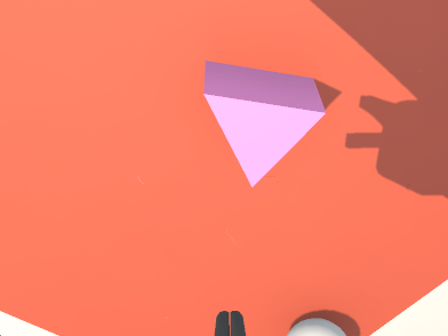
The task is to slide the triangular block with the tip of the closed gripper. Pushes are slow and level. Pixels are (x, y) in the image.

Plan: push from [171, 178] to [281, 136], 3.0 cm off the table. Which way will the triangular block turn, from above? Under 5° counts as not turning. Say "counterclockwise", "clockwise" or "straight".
counterclockwise
